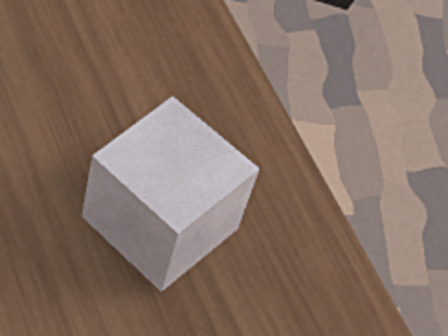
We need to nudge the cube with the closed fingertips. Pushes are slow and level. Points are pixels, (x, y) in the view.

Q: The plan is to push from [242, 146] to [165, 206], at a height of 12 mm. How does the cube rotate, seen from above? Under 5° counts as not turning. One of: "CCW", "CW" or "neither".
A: neither
